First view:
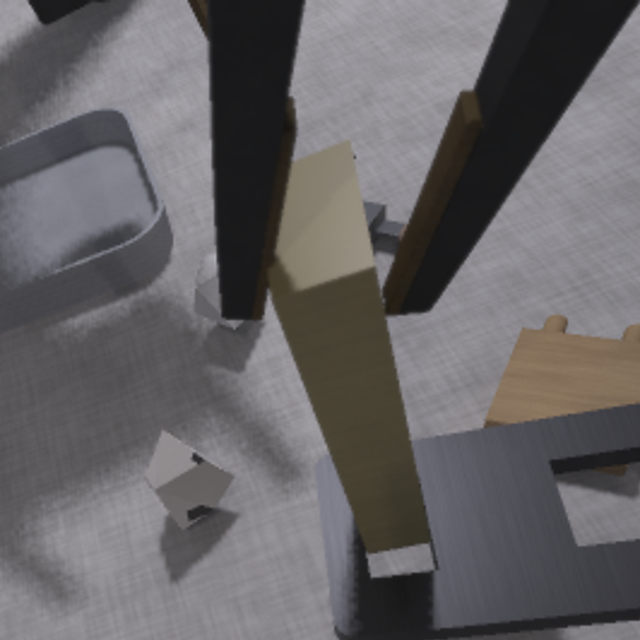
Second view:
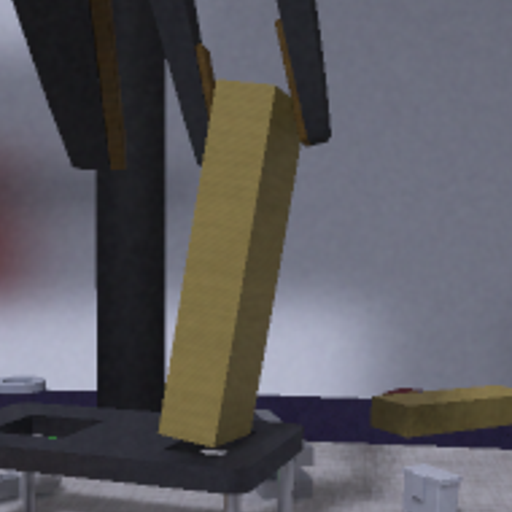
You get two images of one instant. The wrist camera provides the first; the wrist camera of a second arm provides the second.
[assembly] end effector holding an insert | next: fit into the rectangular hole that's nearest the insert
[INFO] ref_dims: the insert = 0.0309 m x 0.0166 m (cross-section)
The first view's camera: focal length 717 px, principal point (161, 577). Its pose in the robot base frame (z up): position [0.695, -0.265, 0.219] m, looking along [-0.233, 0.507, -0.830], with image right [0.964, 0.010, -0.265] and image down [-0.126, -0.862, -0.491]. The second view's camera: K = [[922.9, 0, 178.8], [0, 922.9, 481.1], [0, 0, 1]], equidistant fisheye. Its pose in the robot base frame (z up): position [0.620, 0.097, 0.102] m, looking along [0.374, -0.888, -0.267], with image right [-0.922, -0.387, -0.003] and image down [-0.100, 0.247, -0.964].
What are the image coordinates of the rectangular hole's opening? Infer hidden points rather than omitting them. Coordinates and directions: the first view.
(395, 524)
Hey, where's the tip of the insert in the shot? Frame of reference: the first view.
(390, 500)
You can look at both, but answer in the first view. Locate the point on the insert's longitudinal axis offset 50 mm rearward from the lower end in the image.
(360, 391)
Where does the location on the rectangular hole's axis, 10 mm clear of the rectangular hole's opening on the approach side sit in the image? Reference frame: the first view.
(395, 504)
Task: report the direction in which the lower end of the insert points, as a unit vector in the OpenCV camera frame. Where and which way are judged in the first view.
[0.40, 0.40, 0.83]
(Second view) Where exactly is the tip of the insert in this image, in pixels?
(206, 433)
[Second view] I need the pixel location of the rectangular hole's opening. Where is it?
(213, 440)
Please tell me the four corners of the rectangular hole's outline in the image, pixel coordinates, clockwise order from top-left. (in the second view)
(163, 449), (204, 427), (258, 432), (222, 455)
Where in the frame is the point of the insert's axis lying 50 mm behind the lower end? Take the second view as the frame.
(235, 260)
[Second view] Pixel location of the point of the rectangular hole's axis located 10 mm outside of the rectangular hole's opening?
(213, 406)
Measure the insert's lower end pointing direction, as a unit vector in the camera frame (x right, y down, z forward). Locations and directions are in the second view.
[-0.16, 0.96, 0.25]
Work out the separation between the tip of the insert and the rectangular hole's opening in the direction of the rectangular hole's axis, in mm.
3.3 mm
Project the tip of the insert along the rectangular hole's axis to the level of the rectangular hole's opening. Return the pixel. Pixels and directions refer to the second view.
(206, 444)
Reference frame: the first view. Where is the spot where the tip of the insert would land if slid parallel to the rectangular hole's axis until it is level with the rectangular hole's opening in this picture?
(390, 506)
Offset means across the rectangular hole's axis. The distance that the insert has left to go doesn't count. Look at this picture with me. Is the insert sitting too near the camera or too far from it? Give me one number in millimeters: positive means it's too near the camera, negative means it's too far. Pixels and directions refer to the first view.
-6.2 mm
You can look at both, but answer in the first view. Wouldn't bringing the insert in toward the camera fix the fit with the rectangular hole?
Yes
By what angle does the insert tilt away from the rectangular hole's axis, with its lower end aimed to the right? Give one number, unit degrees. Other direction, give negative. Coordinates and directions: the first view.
7
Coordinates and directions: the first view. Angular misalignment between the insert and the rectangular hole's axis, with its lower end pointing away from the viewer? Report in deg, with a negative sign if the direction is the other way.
6
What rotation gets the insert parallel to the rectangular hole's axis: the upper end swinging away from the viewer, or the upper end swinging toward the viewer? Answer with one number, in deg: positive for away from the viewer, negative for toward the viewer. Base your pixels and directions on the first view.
6
